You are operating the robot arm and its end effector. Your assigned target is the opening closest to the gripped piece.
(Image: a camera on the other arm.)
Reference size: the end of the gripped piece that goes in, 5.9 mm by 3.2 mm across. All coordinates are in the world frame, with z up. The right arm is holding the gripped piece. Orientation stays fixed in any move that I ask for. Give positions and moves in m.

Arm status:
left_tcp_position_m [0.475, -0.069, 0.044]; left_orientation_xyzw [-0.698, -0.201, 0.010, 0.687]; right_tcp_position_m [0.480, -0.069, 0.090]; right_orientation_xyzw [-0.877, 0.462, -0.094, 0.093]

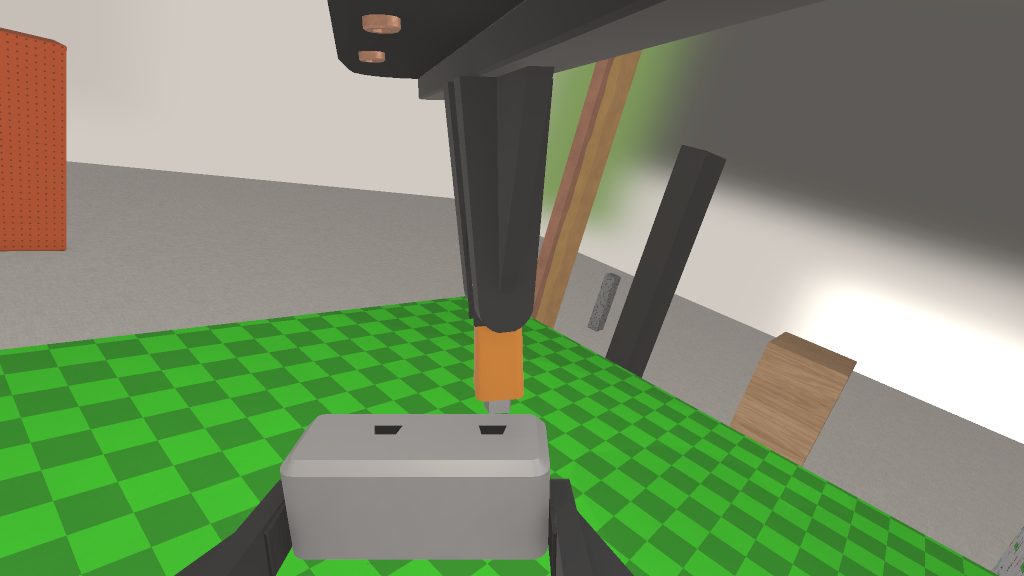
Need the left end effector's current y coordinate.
-0.069

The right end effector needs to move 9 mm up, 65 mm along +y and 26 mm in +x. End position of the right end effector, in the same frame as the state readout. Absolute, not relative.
[0.506, -0.004, 0.099]
